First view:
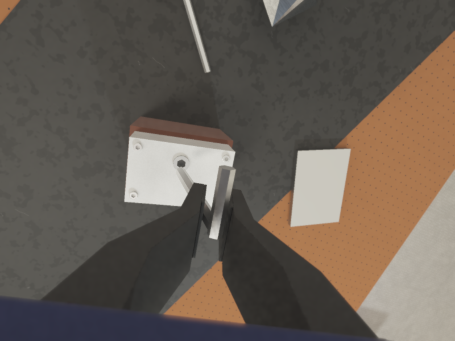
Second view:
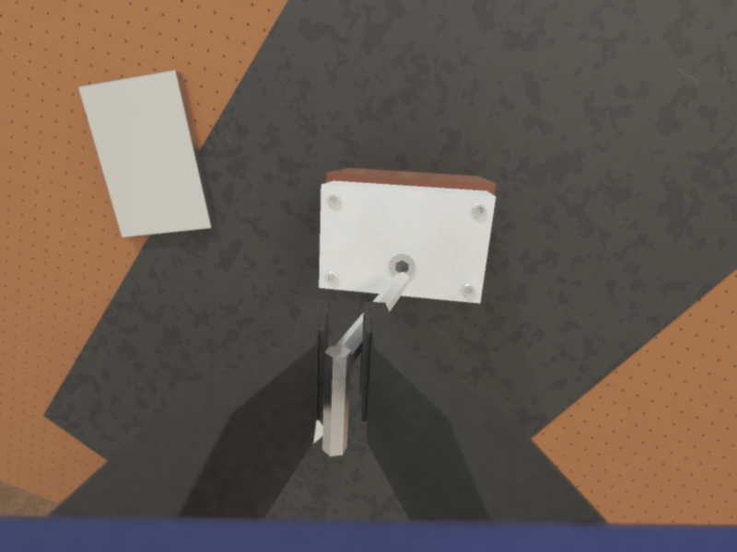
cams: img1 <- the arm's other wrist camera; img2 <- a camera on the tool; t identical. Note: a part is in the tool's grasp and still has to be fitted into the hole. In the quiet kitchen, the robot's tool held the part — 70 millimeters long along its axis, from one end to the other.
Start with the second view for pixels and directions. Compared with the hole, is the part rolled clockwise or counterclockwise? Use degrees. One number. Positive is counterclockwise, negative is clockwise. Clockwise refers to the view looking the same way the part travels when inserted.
0
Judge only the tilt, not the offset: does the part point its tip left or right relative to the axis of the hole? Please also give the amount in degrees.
right, 10°
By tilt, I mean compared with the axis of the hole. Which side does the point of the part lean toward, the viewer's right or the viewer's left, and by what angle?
The viewer's right, 10°
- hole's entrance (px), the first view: (181, 163)
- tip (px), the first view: (180, 171)
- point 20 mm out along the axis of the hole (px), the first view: (182, 173)
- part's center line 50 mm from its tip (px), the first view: (203, 207)
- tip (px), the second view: (402, 279)
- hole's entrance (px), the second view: (401, 267)
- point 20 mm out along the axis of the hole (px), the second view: (399, 281)
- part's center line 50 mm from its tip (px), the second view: (360, 333)
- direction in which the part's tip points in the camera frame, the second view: [0.30, -0.28, 0.91]
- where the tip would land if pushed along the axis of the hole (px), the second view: (404, 267)
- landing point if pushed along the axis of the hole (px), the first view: (179, 163)
